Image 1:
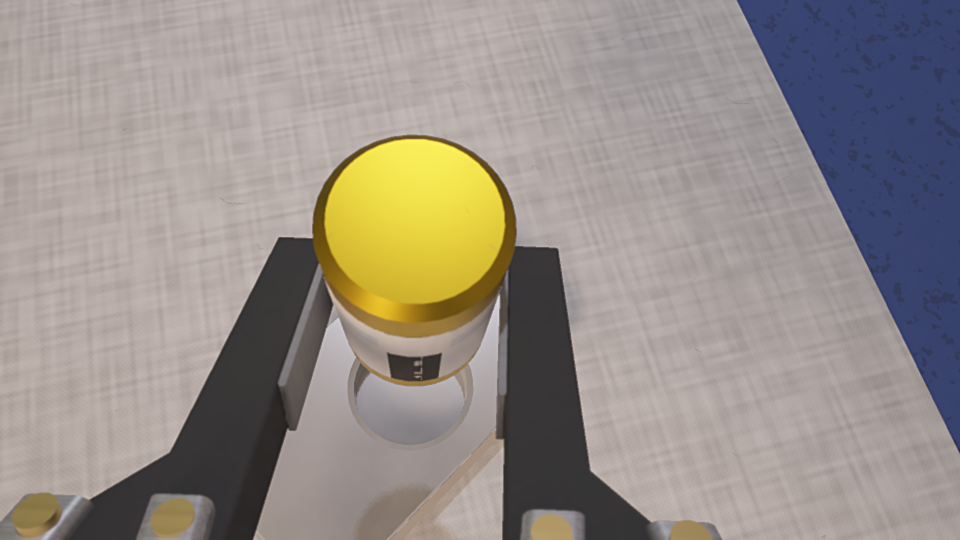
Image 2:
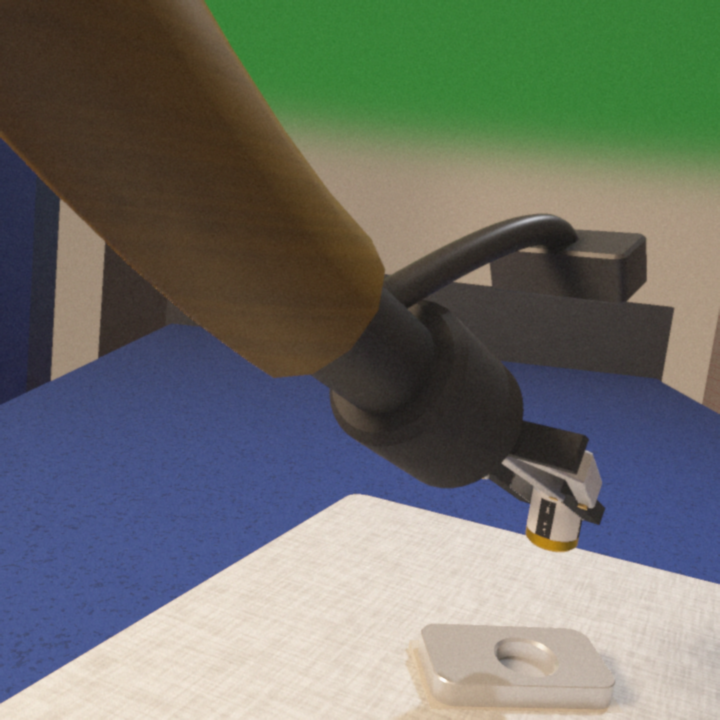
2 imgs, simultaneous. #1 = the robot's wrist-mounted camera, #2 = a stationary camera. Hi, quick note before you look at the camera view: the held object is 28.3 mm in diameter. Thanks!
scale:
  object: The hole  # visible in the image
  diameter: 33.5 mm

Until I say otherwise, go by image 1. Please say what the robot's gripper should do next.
It's lined up and straight, so guide it straight in.
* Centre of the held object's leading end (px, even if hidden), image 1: (415, 318)
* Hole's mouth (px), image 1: (410, 386)
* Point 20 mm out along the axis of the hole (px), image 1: (410, 372)
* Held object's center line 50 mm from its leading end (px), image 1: (415, 219)
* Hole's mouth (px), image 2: (526, 656)
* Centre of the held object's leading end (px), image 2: (550, 541)
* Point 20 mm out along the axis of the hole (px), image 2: (532, 625)
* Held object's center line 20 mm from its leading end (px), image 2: (557, 508)
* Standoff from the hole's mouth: 72.1 mm
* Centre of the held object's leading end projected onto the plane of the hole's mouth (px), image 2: (527, 656)
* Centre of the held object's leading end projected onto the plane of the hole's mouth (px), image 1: (414, 384)
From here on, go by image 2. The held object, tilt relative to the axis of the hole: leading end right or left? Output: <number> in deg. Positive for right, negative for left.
0
